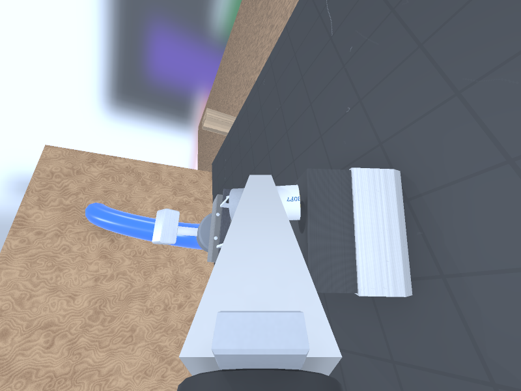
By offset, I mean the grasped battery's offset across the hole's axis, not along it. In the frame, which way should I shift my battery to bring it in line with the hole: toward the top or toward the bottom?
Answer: bottom
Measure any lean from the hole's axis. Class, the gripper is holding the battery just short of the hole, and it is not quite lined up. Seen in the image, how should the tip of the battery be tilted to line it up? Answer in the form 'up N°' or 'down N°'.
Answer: down 4°
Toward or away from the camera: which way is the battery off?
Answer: Toward the camera
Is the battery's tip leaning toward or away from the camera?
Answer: It's leaning toward the camera.
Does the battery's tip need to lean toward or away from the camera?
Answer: It needs to lean away from the camera.
